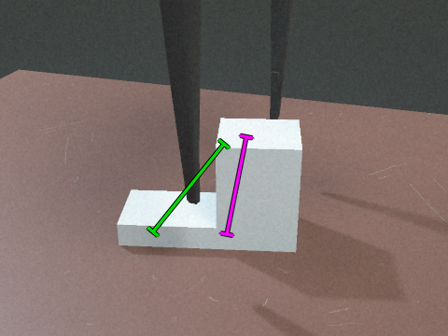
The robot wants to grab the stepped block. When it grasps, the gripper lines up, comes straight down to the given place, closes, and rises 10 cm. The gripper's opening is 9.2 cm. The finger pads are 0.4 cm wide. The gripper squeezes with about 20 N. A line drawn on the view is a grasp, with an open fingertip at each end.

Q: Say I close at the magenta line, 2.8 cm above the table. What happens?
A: It's held firmly, and lifts cleanly.
